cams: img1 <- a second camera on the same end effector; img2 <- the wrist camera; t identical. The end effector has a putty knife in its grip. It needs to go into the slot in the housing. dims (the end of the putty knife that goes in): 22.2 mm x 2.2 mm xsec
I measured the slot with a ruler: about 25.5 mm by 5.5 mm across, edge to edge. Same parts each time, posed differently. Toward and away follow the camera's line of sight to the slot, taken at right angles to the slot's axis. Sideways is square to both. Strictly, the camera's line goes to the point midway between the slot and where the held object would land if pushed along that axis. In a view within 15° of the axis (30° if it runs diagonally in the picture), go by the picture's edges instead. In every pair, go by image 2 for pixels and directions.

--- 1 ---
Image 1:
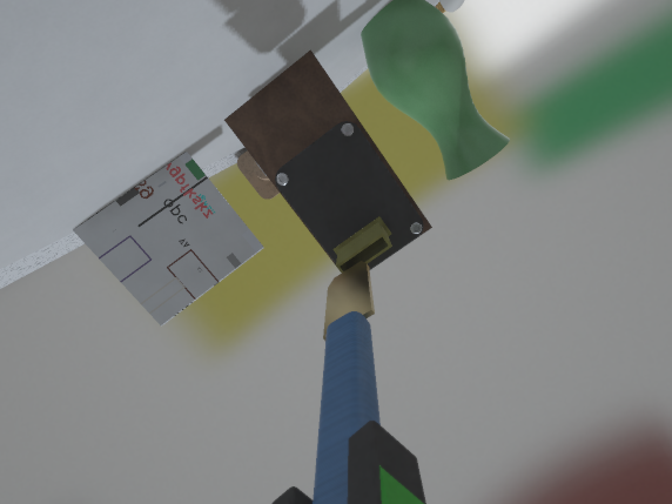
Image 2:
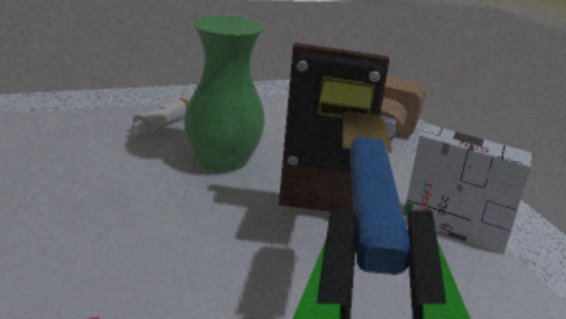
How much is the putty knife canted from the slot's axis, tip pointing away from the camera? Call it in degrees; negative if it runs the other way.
6.8

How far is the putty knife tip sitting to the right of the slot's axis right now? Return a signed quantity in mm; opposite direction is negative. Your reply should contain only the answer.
10

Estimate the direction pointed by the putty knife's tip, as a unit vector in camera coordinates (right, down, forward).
[-0.09, -0.27, 0.96]

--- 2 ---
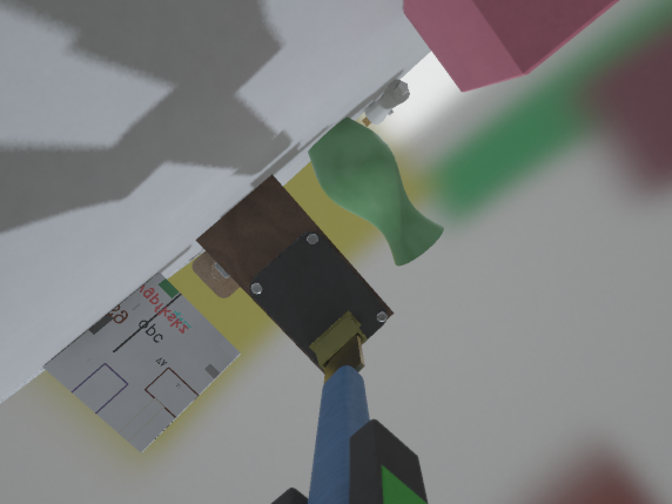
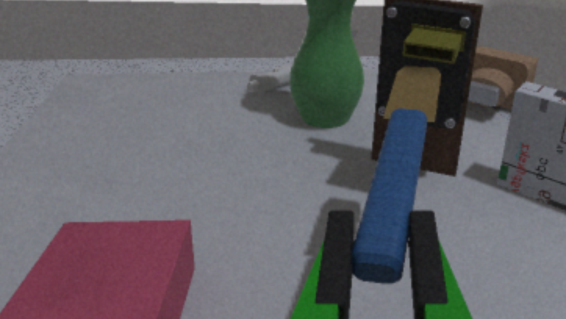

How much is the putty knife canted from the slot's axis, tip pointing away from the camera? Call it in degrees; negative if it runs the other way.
-5.3

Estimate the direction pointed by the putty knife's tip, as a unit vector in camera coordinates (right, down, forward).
[0.17, -0.49, 0.86]

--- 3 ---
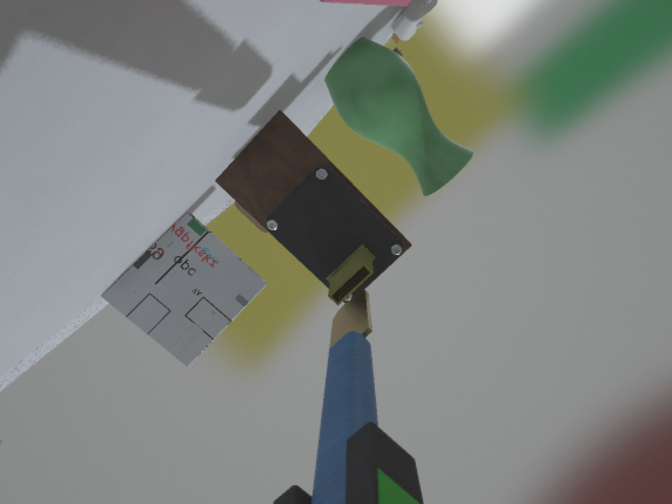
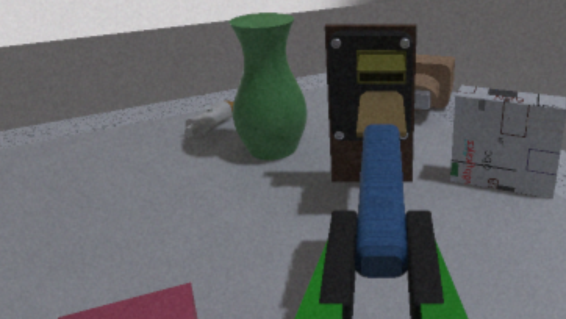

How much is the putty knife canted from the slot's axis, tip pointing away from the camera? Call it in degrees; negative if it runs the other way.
0.0

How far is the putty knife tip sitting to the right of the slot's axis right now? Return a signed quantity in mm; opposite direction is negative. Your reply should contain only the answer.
0

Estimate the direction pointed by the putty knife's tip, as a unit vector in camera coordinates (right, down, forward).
[0.00, -0.37, 0.93]
